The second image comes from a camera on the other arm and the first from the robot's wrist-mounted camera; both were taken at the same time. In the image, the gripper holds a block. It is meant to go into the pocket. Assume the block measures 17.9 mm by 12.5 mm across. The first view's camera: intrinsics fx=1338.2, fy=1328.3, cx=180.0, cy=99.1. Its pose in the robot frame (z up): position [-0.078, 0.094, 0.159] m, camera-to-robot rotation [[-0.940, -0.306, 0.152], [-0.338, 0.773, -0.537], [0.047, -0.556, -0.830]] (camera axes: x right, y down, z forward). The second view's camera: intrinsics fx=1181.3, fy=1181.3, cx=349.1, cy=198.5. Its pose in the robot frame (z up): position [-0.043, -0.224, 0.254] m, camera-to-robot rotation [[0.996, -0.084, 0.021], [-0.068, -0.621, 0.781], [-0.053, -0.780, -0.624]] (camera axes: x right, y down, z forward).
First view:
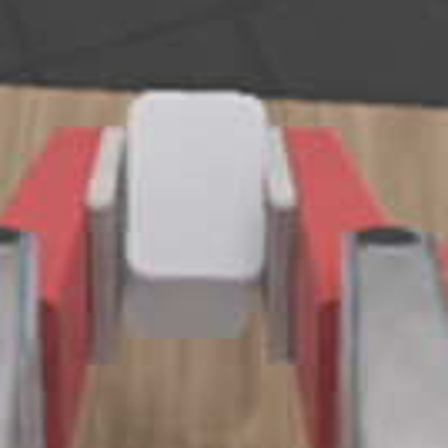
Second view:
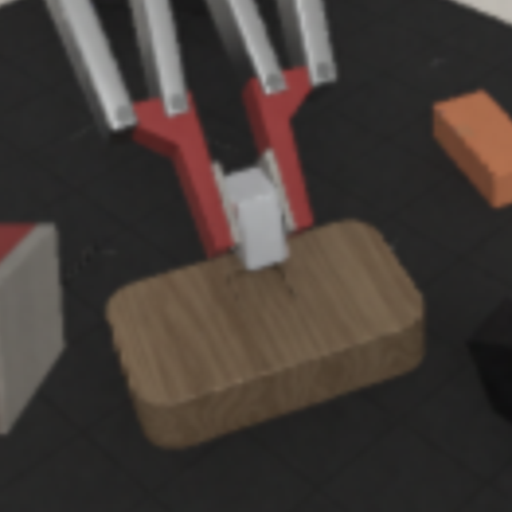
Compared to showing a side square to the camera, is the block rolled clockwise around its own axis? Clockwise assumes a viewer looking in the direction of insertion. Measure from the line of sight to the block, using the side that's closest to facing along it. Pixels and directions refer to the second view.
no
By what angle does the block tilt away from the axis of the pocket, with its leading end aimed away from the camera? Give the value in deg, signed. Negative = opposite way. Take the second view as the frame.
-10
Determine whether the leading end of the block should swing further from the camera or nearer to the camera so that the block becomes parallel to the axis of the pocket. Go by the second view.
further
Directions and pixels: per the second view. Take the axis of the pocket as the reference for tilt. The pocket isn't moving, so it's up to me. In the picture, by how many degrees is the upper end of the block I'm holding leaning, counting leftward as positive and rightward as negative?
2°
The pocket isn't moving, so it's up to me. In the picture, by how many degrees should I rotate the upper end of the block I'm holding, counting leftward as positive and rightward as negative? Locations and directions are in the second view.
-2°
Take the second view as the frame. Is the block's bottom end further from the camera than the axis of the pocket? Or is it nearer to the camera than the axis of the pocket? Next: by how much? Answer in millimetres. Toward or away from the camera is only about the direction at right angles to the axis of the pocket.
2.8 mm nearer
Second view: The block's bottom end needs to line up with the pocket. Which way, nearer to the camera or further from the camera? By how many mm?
2.8 mm further
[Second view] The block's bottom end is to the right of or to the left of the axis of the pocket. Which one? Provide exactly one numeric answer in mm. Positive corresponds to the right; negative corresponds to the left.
0.7
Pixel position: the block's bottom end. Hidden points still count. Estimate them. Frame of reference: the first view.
(186,254)
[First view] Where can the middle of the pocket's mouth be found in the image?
(179,340)
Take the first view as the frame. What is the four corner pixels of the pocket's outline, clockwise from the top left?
(115,254), (248,260), (248,433), (104,426)
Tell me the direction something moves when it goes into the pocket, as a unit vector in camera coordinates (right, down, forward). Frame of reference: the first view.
[-0.05, 0.56, 0.83]
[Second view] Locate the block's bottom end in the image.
(259,250)
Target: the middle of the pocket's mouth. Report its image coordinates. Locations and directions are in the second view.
(261,284)
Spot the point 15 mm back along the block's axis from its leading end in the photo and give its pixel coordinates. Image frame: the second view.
(251,205)
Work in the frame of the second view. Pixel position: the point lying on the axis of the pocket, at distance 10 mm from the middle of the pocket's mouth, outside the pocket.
(258,259)
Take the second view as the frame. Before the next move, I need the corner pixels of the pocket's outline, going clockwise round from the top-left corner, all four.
(225,270), (274,256), (298,299), (247,315)
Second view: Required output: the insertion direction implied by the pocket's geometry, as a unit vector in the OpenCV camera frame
[0.05, 0.78, 0.62]
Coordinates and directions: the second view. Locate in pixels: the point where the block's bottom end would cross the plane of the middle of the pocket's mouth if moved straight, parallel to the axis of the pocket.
(264,290)
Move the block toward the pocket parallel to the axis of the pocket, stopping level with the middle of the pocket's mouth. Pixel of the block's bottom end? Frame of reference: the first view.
(179,316)
